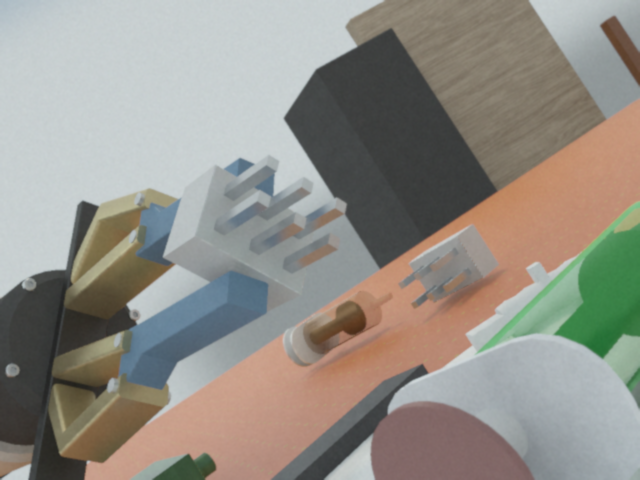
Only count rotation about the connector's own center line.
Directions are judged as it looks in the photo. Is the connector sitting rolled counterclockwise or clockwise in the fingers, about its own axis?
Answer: Clockwise
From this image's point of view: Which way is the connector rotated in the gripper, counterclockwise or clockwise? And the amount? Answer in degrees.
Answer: 10° clockwise
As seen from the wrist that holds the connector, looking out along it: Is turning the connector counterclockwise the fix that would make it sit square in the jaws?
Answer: No
